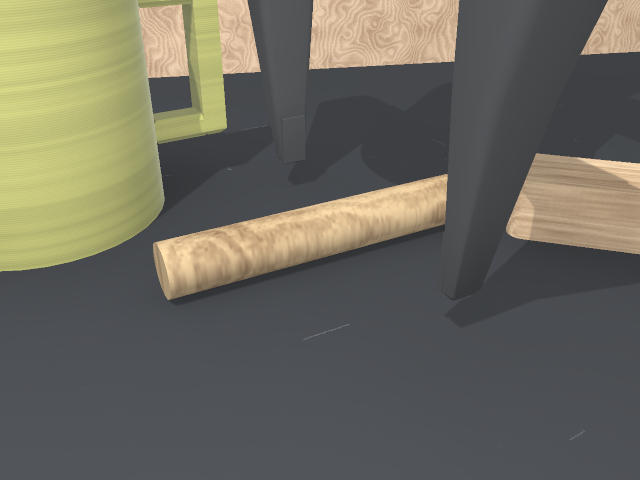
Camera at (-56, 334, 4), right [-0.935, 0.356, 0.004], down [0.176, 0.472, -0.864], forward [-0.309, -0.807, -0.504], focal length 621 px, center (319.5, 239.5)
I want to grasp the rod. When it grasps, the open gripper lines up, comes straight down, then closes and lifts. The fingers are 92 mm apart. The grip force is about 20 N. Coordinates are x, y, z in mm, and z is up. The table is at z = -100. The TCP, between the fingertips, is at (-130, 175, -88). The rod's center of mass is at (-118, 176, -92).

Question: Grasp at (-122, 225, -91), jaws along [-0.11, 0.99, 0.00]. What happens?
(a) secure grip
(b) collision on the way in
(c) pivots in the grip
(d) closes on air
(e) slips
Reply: b
